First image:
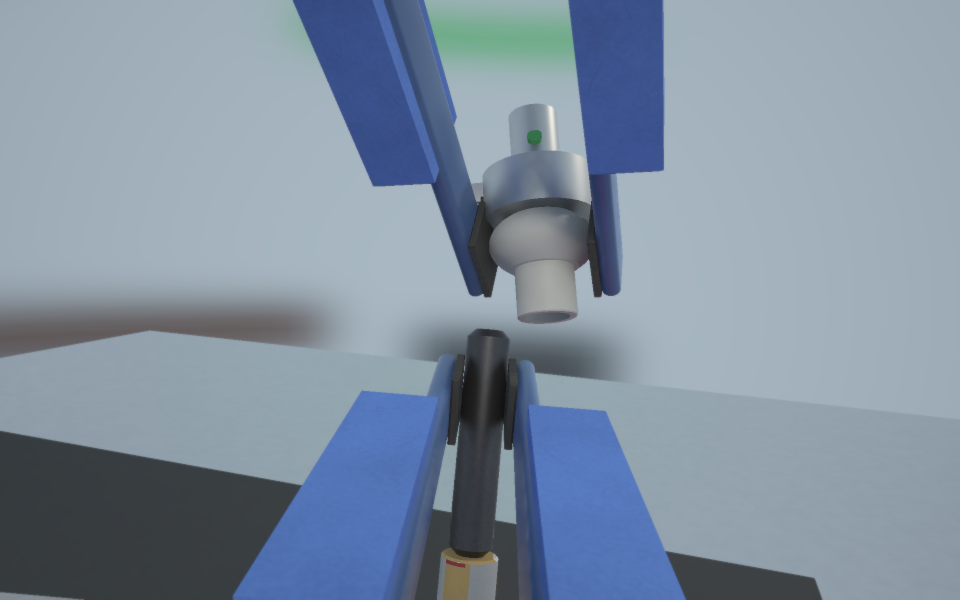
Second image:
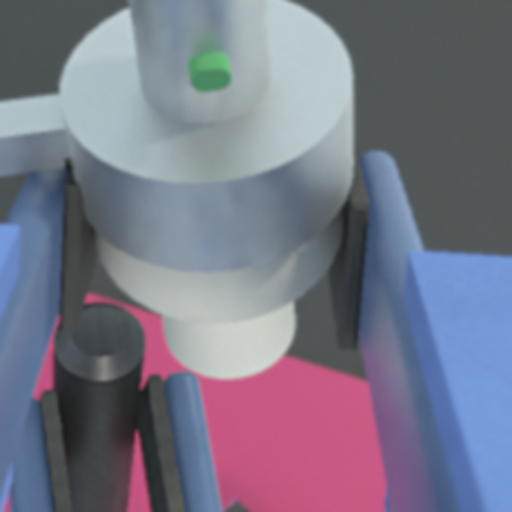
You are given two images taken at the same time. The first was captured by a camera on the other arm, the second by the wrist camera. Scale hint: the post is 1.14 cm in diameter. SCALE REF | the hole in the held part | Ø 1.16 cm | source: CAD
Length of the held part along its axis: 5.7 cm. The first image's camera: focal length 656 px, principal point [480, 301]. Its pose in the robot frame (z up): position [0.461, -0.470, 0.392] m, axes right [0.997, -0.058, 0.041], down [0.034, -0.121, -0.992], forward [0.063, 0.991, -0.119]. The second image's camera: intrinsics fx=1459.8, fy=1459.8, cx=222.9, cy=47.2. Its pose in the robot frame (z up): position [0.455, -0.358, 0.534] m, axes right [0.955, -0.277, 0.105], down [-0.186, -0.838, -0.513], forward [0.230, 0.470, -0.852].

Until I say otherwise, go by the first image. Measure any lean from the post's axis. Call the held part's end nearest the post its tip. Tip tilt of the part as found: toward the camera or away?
As found, the tip is tilted 6.7° toward the camera.
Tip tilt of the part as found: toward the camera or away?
As found, the tip is tilted 6.7° toward the camera.
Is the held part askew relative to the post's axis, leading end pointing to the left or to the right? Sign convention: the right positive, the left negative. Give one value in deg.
8.2
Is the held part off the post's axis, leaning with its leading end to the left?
no
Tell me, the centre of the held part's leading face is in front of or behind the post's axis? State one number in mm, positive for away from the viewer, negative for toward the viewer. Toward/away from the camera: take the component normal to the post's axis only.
-4.0
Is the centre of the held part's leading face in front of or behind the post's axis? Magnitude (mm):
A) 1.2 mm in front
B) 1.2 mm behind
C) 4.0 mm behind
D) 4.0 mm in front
D
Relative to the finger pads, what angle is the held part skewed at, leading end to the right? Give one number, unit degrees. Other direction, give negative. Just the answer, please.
6.5
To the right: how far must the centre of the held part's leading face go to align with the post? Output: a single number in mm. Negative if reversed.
-14.9
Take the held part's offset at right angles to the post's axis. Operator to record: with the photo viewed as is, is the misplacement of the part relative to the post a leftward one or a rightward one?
Rightward
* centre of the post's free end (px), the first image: [489, 330]
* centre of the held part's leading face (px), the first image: [547, 317]
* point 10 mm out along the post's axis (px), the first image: [492, 292]
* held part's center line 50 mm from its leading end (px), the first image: [534, 140]
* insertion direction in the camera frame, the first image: [-0.09, 0.99, -0.12]
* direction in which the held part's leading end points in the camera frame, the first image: [0.05, 0.97, -0.24]
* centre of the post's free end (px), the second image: [100, 330]
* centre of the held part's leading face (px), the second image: [229, 326]
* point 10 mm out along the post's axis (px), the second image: [103, 282]
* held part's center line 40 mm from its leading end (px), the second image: [205, 74]
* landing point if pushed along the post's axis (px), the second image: [226, 346]
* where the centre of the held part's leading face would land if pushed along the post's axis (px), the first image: [546, 333]
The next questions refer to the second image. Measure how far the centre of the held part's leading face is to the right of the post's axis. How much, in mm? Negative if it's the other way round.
15.4
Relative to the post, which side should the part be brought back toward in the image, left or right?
Left
